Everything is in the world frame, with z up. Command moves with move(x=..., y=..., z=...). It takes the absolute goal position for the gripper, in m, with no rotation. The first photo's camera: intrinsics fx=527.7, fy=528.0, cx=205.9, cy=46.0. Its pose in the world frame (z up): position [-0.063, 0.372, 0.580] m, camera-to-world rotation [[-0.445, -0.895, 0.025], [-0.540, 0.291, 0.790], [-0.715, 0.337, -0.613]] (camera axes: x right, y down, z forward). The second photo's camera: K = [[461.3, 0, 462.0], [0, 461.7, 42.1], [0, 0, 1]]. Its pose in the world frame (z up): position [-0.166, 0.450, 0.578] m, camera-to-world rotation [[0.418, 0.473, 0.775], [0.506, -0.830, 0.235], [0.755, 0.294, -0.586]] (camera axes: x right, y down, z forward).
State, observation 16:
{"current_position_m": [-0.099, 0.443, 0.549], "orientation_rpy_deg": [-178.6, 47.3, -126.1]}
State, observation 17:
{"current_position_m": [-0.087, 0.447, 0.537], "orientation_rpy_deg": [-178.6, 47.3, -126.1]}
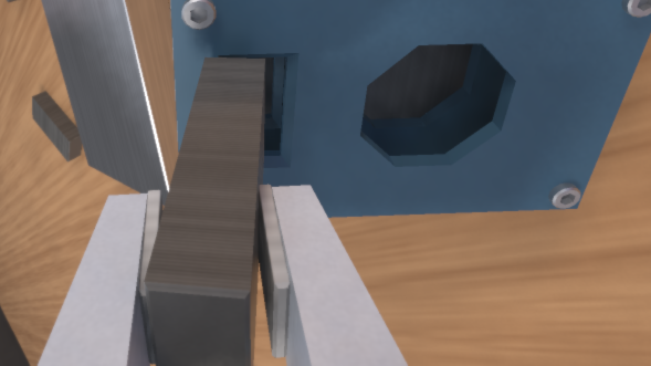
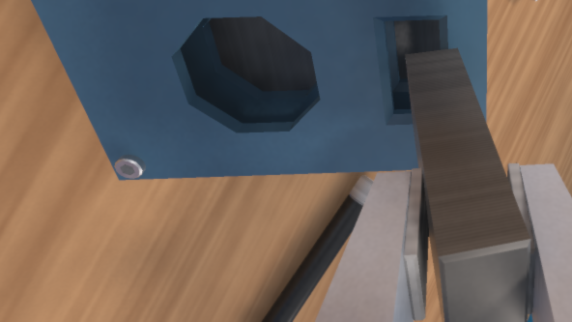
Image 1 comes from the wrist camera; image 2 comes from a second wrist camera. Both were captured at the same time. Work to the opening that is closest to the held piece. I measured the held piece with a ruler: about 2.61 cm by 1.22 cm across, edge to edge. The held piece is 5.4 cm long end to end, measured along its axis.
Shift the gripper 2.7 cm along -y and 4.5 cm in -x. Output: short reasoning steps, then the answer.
Now at [-0.087, 0.447, 0.537]
Move by [-0.045, -0.027, 0.000]
x: -0.087 - 0.045 = -0.132
y: 0.447 - 0.027 = 0.420
z: 0.537 + 0.000 = 0.537
Answer: move(x=-0.132, y=0.420, z=0.537)

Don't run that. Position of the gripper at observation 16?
[-0.099, 0.443, 0.549]

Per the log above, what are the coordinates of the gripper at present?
[-0.087, 0.447, 0.537]

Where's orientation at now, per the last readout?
[-178.6, 47.3, -126.1]

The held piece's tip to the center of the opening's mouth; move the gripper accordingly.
move(x=-0.091, y=0.449, z=0.531)
